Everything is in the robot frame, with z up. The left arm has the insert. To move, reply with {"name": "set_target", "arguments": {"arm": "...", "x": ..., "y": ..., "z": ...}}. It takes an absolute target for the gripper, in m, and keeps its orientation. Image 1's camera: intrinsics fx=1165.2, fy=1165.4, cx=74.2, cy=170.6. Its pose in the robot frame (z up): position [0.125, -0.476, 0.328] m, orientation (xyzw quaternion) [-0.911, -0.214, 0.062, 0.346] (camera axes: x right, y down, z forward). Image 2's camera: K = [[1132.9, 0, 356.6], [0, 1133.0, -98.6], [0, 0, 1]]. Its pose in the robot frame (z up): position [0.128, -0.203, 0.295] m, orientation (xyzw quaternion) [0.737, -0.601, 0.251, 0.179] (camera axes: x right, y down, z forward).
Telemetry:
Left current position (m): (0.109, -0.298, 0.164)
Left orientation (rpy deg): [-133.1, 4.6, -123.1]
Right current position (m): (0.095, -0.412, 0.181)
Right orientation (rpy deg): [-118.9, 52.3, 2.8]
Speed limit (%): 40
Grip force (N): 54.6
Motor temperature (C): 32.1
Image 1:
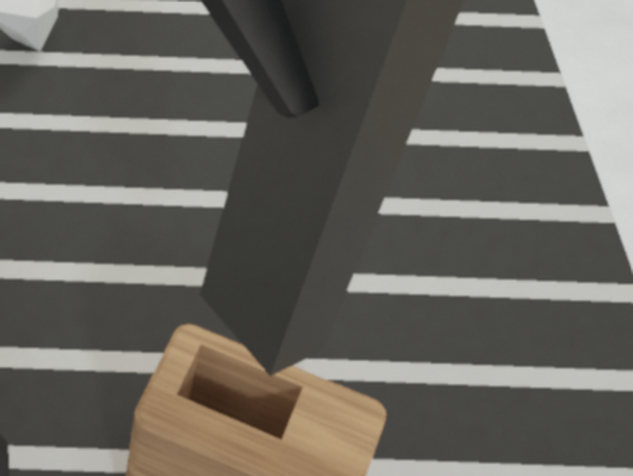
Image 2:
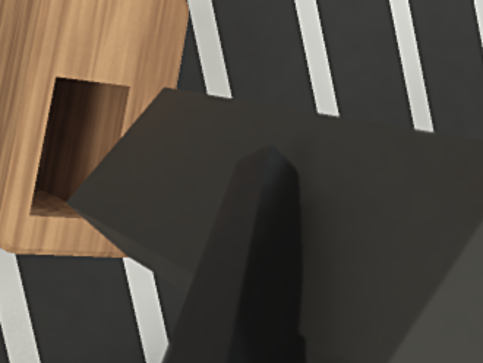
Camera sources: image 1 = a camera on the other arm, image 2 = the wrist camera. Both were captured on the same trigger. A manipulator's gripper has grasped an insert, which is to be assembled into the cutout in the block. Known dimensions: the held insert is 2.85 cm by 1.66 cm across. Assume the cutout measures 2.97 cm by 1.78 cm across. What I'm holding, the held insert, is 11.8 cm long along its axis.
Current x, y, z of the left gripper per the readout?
(0.109, -0.298, 0.164)
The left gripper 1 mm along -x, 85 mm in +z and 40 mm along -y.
{"name": "set_target", "arguments": {"arm": "left", "x": 0.108, "y": -0.338, "z": 0.249}}
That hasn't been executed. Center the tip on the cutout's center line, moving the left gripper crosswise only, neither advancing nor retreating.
{"name": "set_target", "arguments": {"arm": "left", "x": 0.109, "y": -0.298, "z": 0.164}}
